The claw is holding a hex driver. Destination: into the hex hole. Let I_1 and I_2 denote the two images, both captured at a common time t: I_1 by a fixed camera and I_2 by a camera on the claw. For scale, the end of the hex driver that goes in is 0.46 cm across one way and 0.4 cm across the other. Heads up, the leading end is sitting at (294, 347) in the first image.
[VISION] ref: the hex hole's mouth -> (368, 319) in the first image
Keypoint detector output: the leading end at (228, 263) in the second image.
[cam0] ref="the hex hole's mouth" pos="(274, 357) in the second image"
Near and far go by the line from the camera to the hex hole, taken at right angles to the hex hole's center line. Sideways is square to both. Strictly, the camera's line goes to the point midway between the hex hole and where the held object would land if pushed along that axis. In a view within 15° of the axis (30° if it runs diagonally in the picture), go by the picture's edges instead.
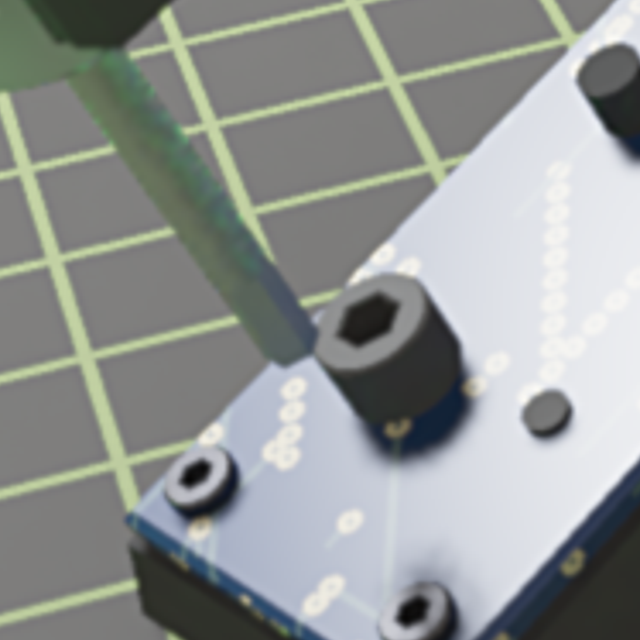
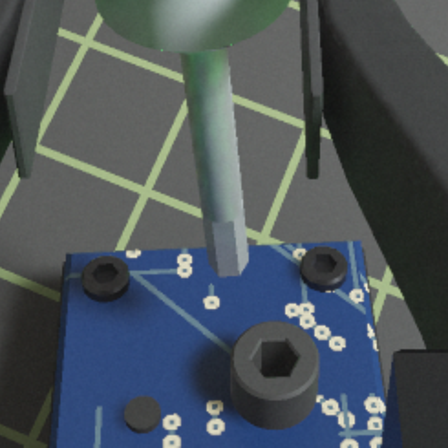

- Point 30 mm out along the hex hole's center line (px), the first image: (187, 62)
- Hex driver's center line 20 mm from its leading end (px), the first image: (178, 182)
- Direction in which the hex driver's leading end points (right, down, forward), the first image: [0.31, 0.65, 0.69]
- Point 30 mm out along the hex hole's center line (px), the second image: (279, 182)
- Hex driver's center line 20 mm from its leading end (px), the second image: (214, 143)
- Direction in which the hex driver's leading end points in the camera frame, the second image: [0.05, 0.78, 0.62]
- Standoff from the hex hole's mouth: 7.8 mm
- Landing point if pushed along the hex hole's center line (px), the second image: (229, 304)
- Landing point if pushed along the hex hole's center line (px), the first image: (340, 411)
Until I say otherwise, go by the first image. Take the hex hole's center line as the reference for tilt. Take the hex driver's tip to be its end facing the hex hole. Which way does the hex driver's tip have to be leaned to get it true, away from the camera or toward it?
Toward
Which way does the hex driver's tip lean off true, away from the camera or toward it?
Away
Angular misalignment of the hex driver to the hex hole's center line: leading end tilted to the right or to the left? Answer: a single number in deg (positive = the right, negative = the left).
-1
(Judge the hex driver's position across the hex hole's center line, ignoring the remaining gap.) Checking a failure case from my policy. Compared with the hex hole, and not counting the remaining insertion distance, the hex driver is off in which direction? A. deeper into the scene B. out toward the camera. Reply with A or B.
B
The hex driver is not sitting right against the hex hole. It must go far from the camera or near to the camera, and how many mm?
Far from the camera, by 6.7 mm.
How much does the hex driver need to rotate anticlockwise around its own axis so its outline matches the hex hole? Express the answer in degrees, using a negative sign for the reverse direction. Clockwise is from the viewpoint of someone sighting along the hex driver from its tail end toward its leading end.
0
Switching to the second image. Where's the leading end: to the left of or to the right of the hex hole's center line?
Left
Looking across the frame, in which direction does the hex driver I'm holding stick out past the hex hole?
To the left.
